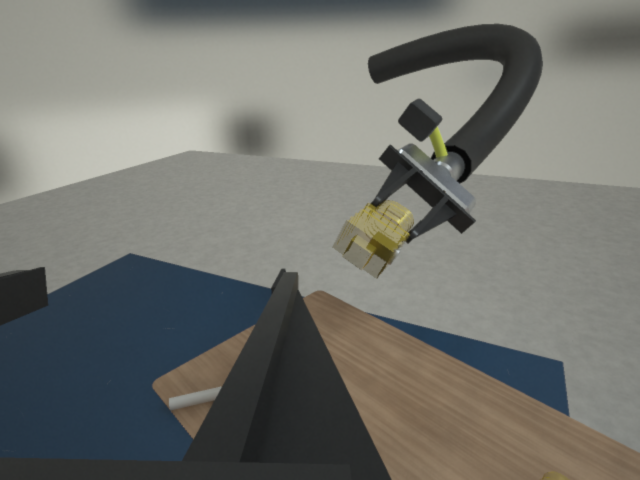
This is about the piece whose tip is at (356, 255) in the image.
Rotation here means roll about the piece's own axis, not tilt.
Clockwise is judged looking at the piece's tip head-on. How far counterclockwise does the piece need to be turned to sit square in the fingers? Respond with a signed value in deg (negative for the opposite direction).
-11
